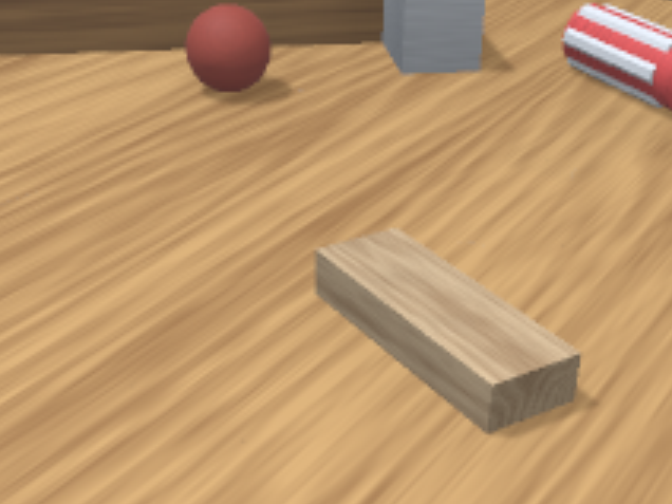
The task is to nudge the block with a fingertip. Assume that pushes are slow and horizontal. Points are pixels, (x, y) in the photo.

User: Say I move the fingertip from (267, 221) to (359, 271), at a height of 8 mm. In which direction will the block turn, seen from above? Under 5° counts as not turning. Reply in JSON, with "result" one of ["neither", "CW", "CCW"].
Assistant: {"result": "neither"}

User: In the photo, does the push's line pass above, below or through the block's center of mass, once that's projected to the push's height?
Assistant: Through it

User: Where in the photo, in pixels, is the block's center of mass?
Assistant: (437, 320)

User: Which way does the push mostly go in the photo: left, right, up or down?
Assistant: right
